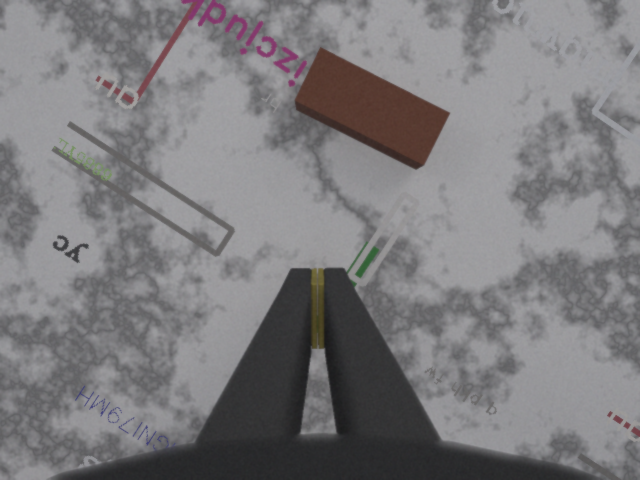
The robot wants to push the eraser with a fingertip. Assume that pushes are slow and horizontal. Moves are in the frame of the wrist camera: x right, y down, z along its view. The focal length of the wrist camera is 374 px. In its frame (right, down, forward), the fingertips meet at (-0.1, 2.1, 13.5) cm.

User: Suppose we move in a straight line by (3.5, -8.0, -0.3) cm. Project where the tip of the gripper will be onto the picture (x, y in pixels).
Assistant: (417, 74)

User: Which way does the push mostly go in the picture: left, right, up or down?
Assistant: up

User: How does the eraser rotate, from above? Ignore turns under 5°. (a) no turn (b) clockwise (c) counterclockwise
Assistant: c
